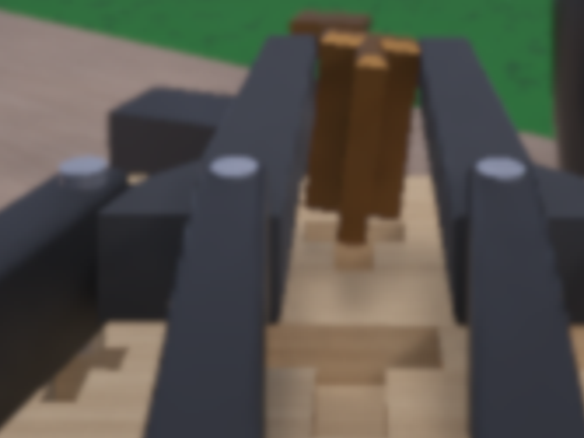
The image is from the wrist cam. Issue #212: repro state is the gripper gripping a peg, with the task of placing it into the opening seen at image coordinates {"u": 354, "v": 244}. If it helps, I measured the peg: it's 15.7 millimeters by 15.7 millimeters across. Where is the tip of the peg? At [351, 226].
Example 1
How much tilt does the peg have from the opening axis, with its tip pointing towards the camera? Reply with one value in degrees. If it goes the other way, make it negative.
0
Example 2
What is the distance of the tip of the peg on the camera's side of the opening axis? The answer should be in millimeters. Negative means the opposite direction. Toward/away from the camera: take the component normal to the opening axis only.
+15.3
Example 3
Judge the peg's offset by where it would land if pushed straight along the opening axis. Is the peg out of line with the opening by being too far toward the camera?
Yes
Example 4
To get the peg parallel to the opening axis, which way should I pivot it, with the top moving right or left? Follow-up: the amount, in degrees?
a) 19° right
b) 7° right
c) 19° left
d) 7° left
d
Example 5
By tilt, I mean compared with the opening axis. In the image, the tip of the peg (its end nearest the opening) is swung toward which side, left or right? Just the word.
left
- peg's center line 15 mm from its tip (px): [362, 130]
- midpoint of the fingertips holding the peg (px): [366, 68]
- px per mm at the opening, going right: 5.9
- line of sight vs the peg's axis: 66°
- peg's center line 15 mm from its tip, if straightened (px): [351, 129]
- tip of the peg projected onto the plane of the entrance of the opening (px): [351, 291]
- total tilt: 7°
